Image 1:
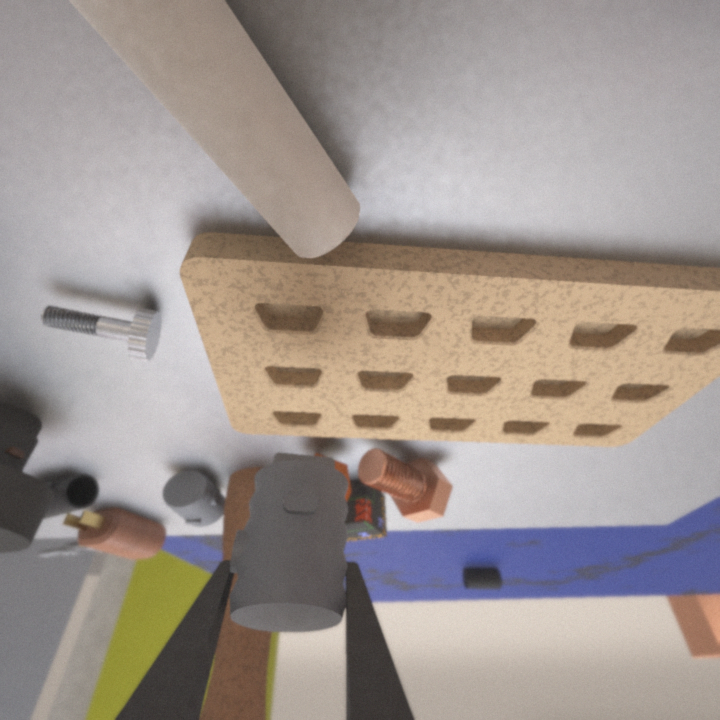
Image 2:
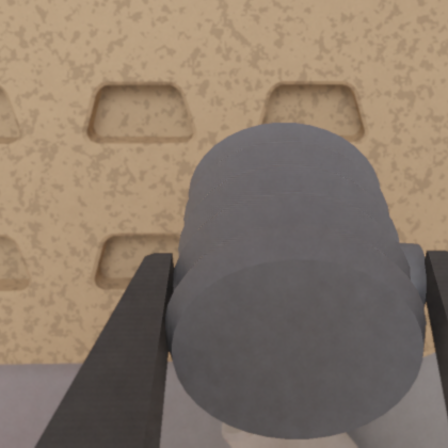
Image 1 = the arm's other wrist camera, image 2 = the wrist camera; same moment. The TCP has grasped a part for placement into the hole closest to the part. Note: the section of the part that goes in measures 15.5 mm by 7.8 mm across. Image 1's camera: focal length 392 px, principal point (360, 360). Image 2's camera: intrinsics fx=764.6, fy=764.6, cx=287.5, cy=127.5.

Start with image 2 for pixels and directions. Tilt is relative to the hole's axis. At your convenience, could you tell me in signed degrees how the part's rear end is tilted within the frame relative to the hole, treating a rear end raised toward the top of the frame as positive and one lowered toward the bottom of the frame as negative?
-9°
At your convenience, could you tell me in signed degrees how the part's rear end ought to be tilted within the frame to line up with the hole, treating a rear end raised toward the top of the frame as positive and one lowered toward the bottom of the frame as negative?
+9°
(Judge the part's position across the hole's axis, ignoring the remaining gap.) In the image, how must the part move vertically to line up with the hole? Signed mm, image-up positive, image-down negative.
+2.9 mm
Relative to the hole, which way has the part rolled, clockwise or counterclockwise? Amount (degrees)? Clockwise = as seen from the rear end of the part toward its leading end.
Clockwise, 5 deg
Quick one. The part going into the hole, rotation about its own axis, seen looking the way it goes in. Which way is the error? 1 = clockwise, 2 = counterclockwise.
1
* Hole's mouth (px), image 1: (294, 377)
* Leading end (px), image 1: (304, 463)
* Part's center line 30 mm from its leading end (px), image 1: (290, 590)
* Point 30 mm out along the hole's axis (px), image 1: (282, 469)
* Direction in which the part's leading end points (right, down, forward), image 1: [-0.01, -0.66, 0.75]
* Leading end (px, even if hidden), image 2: (283, 179)
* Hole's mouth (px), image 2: (312, 114)
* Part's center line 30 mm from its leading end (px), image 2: (295, 319)
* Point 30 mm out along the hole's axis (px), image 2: (328, 158)
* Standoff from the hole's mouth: 29.3 mm
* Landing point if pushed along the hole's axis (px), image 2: (278, 132)
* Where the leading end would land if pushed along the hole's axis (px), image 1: (312, 373)
